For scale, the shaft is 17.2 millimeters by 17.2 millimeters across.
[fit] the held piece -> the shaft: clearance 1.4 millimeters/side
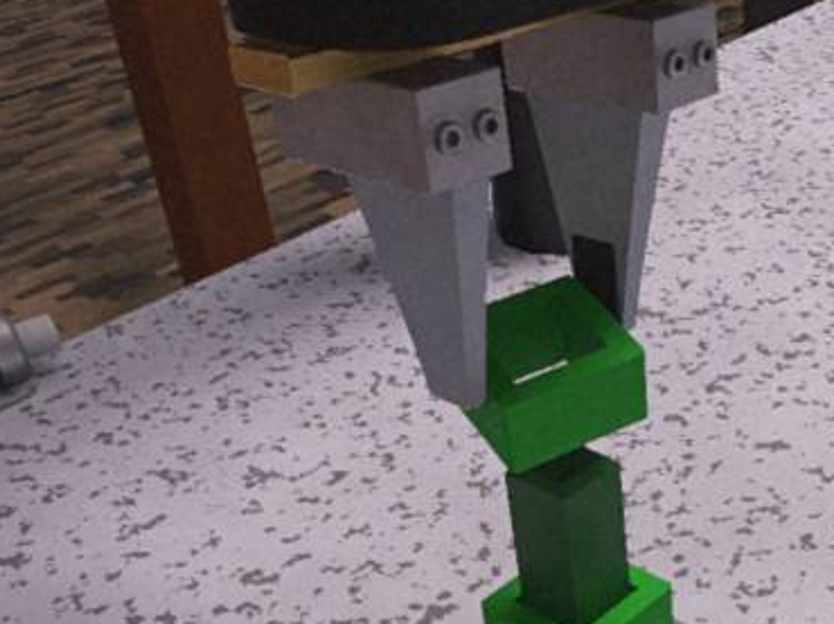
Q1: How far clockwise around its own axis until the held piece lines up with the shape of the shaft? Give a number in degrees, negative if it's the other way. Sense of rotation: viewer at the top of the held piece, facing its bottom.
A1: -19.0
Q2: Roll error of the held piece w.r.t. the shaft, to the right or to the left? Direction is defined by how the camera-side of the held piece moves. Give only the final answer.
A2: Left
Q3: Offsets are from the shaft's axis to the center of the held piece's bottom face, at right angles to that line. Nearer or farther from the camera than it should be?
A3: farther
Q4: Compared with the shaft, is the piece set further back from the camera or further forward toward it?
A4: Further back
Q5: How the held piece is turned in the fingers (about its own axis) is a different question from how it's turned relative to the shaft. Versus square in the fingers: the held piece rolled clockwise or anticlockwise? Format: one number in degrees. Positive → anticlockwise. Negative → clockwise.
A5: -16.5
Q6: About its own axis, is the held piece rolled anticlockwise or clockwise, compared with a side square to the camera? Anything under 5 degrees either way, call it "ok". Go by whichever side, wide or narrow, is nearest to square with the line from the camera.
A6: Anticlockwise
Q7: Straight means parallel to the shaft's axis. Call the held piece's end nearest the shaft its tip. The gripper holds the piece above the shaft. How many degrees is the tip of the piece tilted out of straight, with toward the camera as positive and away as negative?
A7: -9.3°
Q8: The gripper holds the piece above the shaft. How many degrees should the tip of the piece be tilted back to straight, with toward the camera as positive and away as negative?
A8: +9.3°
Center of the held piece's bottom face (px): (546, 403)
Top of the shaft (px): (561, 459)
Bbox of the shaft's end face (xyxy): [516, 435, 605, 484]
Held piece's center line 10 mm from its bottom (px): (541, 365)
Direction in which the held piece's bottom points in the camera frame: [0.02, 0.71, 0.70]
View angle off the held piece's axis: 50.0 degrees
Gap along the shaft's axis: 12.7 mm
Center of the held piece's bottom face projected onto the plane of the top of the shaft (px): (552, 455)
